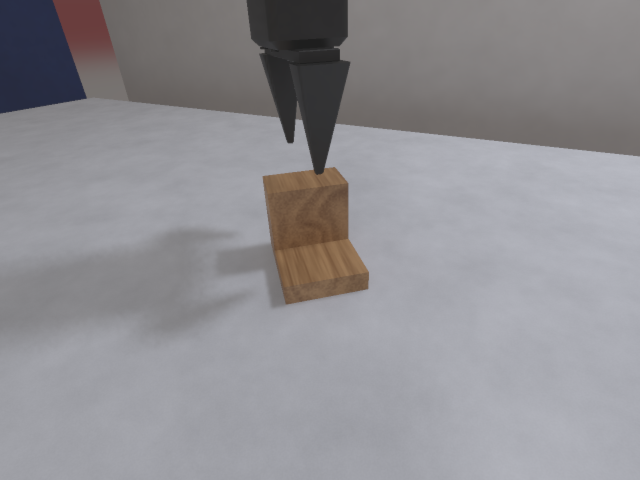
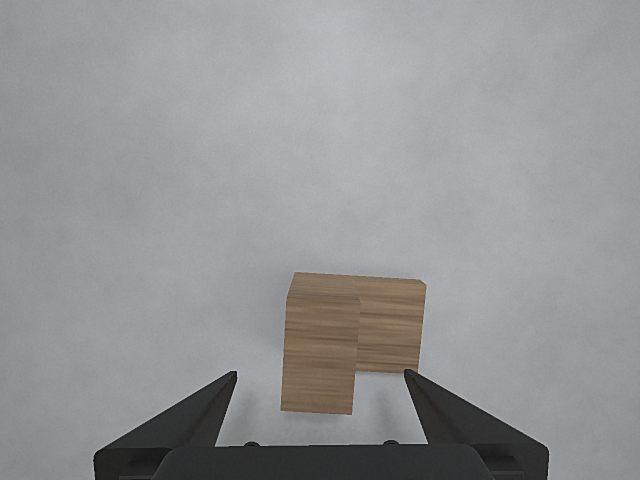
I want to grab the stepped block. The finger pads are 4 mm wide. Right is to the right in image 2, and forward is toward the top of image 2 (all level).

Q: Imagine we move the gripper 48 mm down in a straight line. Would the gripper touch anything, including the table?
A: No
